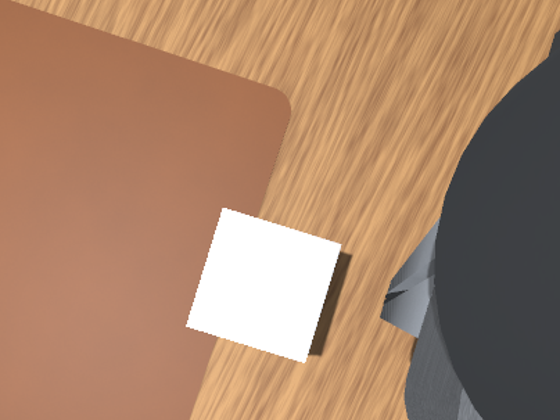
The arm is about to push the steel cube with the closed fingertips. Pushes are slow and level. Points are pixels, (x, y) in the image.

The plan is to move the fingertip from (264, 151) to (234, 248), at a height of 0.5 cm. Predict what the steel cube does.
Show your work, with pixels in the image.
In the image, it goes mostly down.
The center of mass is at (260, 288).
The push's line passes left of the center of mass.
Pushing down, left of the center of mass, turns it counterclockwise.
Answer: It slides, and turns counterclockwise by about 10° (seen from above).
